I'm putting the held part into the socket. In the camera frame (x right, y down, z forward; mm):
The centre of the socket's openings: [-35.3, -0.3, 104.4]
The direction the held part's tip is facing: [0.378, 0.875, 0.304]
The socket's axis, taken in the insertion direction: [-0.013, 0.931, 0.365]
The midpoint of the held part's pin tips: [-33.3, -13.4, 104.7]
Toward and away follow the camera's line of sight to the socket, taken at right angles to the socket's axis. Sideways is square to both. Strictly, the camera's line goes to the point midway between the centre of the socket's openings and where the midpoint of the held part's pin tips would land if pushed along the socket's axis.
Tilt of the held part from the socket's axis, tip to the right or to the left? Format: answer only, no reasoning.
right
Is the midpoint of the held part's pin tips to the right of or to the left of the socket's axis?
right
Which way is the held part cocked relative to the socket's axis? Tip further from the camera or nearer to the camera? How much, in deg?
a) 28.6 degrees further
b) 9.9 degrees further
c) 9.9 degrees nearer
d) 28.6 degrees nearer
c
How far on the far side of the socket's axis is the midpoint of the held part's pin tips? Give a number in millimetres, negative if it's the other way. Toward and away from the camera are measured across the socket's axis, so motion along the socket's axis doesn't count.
+4.3
